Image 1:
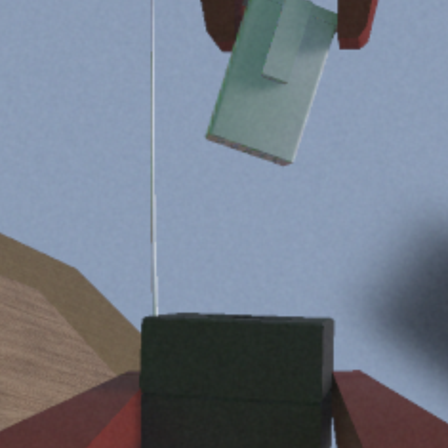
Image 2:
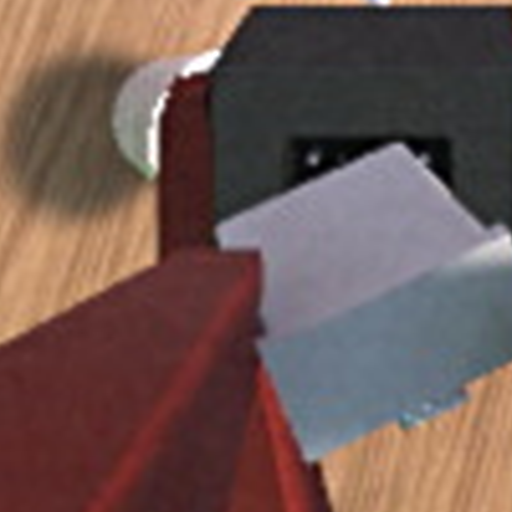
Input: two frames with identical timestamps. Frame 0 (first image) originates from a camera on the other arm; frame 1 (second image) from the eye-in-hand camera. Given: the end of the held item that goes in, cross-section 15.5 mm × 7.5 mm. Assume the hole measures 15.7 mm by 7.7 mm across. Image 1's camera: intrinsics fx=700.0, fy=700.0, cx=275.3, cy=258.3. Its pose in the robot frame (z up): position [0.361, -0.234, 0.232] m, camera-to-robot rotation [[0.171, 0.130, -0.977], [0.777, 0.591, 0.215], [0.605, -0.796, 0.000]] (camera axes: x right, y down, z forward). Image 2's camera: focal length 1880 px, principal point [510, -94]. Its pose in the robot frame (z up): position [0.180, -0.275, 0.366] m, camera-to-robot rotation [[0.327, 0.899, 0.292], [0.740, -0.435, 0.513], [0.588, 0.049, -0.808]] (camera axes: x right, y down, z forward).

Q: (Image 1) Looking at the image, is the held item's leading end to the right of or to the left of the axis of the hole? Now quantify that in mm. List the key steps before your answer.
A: Leading end at [248, 151], hole at [244, 317]
Gap along the axis ≈ 28.7 mm
Pushed straight in, it lands at [242, 316]
Its miss has a component of 1.7 px to the left
Scale that way ≈ 5.9 px/mm
Offset = 1.7 / 5.9 = 0.3 mm
Final answer: Left, 0.3 mm
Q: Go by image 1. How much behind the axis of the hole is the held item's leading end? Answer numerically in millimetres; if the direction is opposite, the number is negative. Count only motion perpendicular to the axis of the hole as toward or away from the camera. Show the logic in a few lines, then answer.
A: Image 1: leading end at [248, 151], hole at [244, 317]
Image 2: leading end at [325, 225], hole at [367, 176]
Let g be the gap along the axis, d the offset away from image 1's camera, and s the offset to the right in image 1
s ≈ -0.3 mm
In image 1 it looks 28.9 mm out along the axis: 1.0 g + 0.04 d = 28.9
In image 2 it looks 4.2 mm out along the axis: 0.28 g - 0.87 d - 0.41 s = 4.2
Solving: g = 28.7 mm, d = 4.6 mm
Final answer: 4.6
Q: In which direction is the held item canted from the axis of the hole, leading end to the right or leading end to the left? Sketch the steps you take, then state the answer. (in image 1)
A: Leading end at [248, 151]
20 mm back along its center line: [282, 42]
If it were straight, that would be at [251, 38]
The difference has a component of 31.2 px to the right
At about 5.71 px/mm, that's 31.2 / 5.71 = 5.5 mm
Its tail end leans asin(5.5 / 20) = 16° that way, so its leading end points to the left
Final answer: Left
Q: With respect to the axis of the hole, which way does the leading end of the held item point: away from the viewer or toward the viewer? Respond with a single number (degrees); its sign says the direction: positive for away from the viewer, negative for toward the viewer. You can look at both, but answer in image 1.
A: 3
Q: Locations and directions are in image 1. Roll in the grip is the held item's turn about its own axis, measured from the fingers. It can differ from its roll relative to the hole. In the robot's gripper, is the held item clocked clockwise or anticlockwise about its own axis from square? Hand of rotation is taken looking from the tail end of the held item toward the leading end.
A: Anticlockwise
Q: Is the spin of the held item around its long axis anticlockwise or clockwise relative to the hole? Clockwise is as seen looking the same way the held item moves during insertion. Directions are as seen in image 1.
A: Anticlockwise
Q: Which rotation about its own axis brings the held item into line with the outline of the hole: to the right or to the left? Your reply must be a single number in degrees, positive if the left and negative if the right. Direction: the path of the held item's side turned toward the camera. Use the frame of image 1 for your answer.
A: 21
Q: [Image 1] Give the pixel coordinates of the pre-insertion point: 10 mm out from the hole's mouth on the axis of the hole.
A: [246, 257]
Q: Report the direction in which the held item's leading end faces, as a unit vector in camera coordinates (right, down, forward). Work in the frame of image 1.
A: [-0.30, 0.95, 0.00]
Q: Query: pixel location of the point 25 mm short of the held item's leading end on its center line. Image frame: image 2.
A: [402, 337]
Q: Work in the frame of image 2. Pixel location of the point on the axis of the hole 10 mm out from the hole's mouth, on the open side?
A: [359, 209]
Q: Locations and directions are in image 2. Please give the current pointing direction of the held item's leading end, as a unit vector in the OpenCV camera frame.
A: [-0.29, -0.12, 0.95]
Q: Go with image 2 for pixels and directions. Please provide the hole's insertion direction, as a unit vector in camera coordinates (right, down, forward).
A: [-0.01, -0.13, 0.99]
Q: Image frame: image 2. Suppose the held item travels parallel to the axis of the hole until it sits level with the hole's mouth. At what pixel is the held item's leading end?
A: [353, 129]
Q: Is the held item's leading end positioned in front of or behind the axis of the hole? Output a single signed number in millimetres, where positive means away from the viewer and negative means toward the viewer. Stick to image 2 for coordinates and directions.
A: -4.0
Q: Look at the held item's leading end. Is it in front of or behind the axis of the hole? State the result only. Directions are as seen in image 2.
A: In front
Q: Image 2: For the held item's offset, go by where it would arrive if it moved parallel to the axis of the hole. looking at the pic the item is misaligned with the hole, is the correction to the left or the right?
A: to the right
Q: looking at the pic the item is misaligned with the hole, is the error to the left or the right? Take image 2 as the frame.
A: to the left
